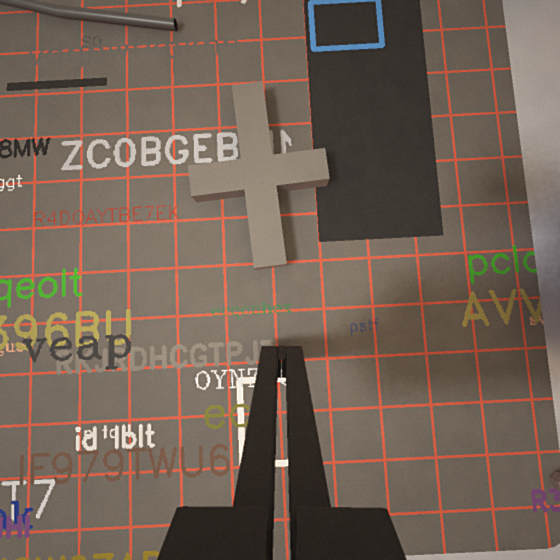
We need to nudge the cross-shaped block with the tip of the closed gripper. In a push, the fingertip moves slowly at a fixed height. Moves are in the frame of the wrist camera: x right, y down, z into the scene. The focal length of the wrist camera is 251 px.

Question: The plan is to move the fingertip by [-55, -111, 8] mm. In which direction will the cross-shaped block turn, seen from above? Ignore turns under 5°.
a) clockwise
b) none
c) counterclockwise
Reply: a
